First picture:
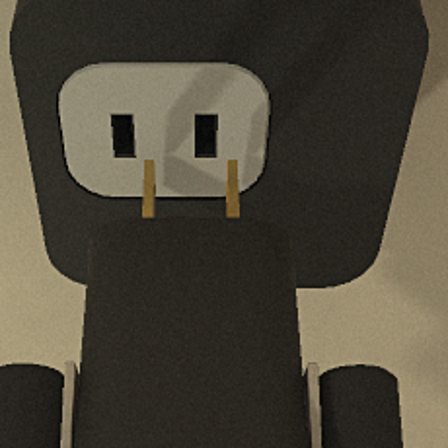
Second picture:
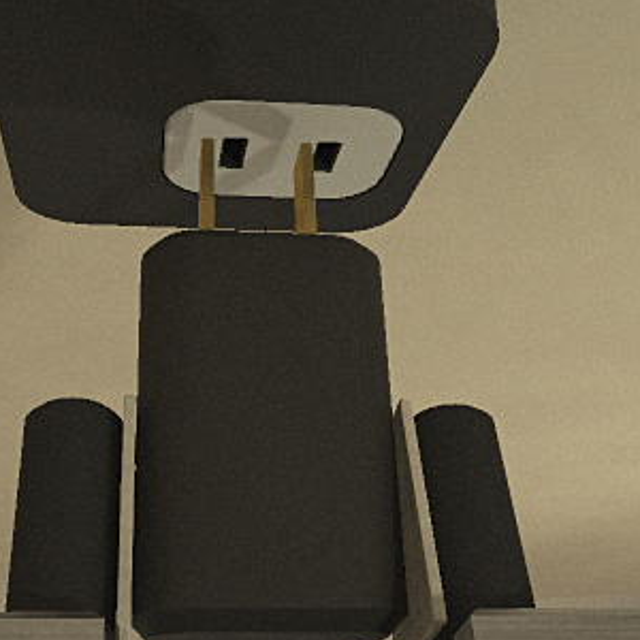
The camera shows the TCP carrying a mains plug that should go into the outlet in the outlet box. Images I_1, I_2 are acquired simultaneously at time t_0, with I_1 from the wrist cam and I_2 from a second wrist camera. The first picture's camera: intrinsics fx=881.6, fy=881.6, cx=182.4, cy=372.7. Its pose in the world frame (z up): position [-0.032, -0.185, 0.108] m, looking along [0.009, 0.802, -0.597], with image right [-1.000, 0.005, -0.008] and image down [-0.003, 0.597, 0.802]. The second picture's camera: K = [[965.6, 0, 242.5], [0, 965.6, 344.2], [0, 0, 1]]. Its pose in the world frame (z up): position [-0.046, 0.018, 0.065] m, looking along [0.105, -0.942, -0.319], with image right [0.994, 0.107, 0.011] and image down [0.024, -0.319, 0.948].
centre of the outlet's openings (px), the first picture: (164, 136)
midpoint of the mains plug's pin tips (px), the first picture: (190, 172)
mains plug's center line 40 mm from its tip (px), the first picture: (190, 392)
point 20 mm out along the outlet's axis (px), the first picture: (161, 228)
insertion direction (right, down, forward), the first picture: [0.01, -0.80, 0.60]
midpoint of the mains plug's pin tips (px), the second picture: (254, 152)
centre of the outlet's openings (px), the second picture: (279, 155)
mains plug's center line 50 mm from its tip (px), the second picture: (264, 532)
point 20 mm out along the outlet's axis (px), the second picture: (282, 291)
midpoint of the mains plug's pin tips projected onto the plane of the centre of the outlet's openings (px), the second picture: (254, 135)
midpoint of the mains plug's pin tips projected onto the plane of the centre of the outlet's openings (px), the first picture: (190, 161)
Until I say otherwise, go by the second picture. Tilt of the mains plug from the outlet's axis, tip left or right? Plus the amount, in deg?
0°
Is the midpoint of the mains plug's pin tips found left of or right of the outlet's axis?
left
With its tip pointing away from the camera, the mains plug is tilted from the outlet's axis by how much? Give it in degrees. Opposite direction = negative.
4
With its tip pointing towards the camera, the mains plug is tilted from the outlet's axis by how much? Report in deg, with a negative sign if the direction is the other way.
-4
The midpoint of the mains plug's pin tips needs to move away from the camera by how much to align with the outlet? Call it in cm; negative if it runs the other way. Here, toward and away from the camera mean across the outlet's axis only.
0.54
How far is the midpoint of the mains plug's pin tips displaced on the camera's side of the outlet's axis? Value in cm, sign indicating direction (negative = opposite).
0.54
